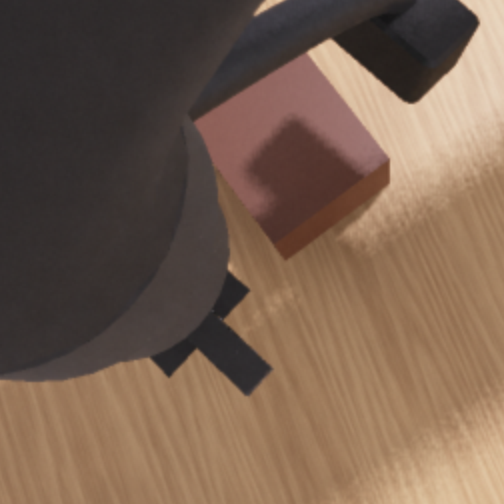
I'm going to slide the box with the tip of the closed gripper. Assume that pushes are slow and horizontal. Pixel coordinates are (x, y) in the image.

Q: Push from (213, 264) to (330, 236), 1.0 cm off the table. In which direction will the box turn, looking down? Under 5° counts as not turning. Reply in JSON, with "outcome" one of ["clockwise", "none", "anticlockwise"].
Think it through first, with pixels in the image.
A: In the image, it goes mostly right.
The center of mass is at (289, 151). Projected to the push's height, it's at (292, 158).
The push's line passes below the center of mass.
Pushing right, below the center of mass, turns it counterclockwise.
Answer: {"outcome": "anticlockwise"}
